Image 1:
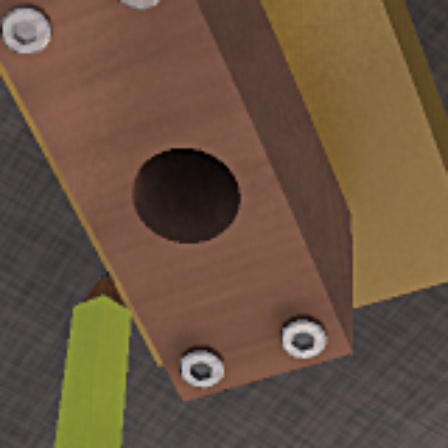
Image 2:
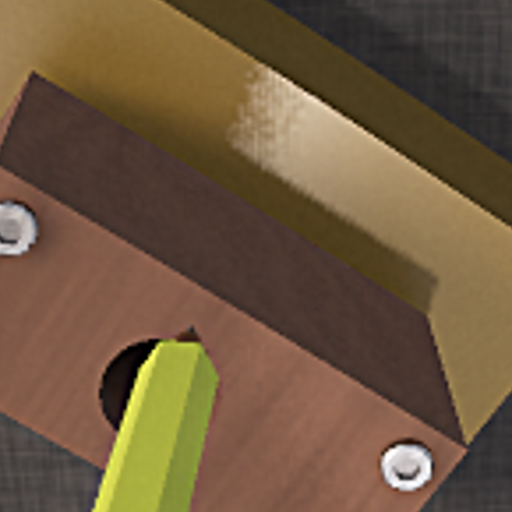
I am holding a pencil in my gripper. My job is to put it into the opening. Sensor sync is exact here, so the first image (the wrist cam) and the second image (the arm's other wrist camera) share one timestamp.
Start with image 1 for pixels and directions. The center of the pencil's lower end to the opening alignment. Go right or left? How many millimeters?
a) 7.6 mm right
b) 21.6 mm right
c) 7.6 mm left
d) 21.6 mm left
a
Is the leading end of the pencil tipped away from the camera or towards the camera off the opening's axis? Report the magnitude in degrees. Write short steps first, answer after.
Leading end at (106, 273)
30 mm back along its center line: (91, 417)
If it were straight, that would be at (66, 407)
The difference has a component of 5.0 px away from the camera
At about 6.78 px/mm, that's 5.0 / 6.78 = 0.7 mm
Its rear end leans asin(0.7 / 30) = 1° that way, so its leading end points towards the camera
Answer: 1° towards
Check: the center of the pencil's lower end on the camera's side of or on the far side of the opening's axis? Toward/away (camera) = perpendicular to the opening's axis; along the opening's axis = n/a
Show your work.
Image 1: leading end at (106, 273), opening at (186, 196)
Image 2: leading end at (191, 330), opening at (160, 394)
Let g be the gap along the axis, d the offset away from image 1's camera, and s the offset to the right in image 1
s ≈ -7.6 mm
In image 1 it looks 12.4 mm out along the axis: 0.47 g + 0.88 d + 0.04 s = 12.4
In image 2 it looks -7.4 mm out along the axis: 0.44 g - 0.83 d + 0.36 s = -7.4
Solving: g = 8.3 mm, d = 10.0 mm
Answer: far side
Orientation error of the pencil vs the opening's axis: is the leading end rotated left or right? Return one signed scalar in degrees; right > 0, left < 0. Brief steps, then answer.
Leading end at (106, 273)
30 mm back along its center line: (91, 417)
If it were straight, that would be at (66, 407)
The difference has a component of 26.1 px right
At about 8.67 px/mm, that's 26.1 / 8.67 = 3.0 mm
Its rear end leans asin(3.0 / 30) = 6° that way, so its leading end points left
Answer: -6
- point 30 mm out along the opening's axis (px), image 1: (159, 315)
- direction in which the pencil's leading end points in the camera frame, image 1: [0.02, -0.71, 0.70]
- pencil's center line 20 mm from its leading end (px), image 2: (168, 411)
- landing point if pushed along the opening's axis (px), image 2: (192, 302)
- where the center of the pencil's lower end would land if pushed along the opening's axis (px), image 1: (115, 243)
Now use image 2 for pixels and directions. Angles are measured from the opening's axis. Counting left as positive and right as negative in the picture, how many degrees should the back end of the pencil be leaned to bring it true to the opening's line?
-6°
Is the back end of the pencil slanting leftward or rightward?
It slants leftward.
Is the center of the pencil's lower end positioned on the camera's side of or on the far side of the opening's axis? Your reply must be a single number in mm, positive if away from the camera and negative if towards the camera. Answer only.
-12.2
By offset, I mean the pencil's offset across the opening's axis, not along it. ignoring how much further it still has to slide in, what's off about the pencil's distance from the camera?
it's too close
